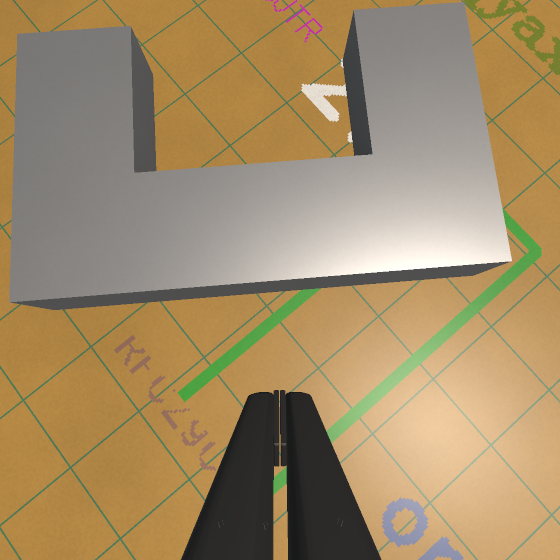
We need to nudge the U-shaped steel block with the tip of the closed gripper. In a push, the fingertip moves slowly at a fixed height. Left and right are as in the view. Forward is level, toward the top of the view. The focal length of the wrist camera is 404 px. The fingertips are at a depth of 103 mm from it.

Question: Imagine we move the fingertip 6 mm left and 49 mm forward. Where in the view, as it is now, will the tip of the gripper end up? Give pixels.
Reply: [258, 218]

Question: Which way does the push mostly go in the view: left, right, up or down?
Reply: up

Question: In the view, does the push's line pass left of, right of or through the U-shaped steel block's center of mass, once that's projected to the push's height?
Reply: Through it

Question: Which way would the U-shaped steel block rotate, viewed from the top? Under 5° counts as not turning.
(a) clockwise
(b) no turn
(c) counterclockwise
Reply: b

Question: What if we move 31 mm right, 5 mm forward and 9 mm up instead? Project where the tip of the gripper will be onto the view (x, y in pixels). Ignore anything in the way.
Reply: [409, 385]

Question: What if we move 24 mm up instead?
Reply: [279, 417]
